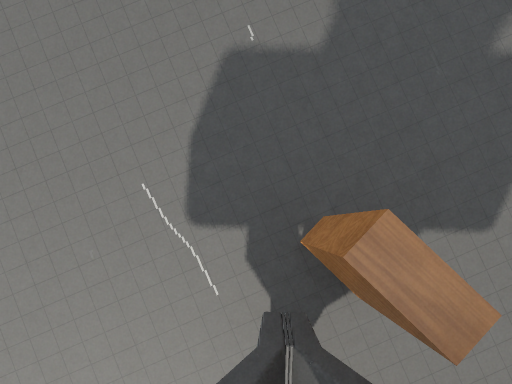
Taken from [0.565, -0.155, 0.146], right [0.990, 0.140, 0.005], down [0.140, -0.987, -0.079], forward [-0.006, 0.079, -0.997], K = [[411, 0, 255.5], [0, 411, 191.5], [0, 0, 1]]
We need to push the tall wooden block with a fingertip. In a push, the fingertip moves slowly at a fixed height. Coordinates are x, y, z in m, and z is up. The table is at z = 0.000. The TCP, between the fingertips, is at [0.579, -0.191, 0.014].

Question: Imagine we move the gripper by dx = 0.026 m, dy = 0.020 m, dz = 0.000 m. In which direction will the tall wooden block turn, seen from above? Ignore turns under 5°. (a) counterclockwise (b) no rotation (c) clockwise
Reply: a
